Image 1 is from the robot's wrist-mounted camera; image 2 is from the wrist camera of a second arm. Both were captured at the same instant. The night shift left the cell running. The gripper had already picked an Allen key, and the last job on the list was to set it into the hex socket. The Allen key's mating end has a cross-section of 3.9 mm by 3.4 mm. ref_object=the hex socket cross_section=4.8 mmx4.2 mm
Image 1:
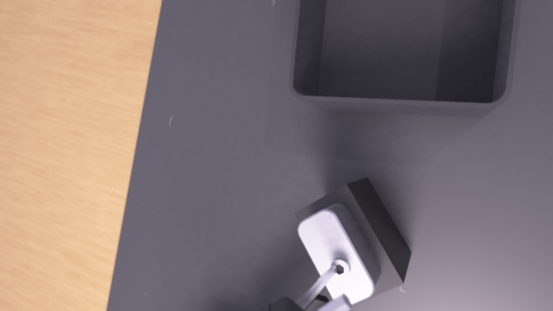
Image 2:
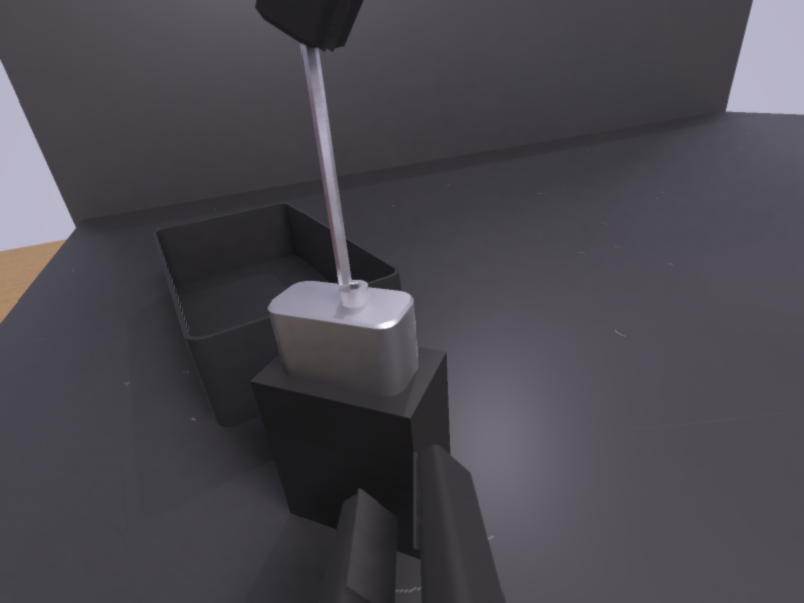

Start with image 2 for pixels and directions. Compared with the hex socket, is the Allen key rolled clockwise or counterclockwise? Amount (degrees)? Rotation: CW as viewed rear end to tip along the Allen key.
Can't tell exactly from this view: somewhere between 5° clockwise and 24° counterclockwise. A closer look or another angle would help.
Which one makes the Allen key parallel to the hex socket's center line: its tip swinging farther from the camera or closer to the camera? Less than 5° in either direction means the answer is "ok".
ok
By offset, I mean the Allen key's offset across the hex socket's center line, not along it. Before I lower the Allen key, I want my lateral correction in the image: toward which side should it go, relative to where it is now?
The right.
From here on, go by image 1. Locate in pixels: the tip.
[333, 268]
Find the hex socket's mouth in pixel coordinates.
[339, 269]
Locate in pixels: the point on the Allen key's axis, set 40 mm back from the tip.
[306, 298]
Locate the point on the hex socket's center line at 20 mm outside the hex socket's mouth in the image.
[327, 283]
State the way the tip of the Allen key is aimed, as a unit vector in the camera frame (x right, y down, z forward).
[0.37, 0.01, 0.93]
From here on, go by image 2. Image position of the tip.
[345, 283]
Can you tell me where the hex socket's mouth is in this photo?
[353, 286]
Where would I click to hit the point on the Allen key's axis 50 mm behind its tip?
[317, 100]
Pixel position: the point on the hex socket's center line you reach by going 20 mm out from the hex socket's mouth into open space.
[343, 223]
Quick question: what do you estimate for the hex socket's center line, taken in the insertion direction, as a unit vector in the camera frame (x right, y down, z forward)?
[0.08, 0.88, 0.47]
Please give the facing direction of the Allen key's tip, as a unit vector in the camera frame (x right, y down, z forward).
[0.08, 0.89, 0.46]
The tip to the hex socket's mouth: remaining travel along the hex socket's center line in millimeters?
2 mm
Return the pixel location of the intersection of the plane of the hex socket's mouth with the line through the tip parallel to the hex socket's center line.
[345, 288]
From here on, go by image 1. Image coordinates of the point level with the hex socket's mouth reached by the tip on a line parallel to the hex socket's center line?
[334, 267]
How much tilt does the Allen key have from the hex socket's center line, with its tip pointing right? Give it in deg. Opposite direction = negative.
-1
